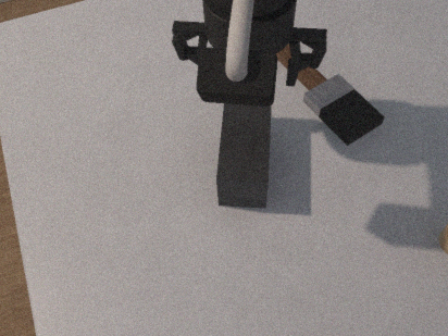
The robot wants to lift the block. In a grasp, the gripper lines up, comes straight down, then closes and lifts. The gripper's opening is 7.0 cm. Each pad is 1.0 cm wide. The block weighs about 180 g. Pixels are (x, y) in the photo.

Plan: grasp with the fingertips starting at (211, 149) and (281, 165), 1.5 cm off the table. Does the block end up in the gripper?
Yes
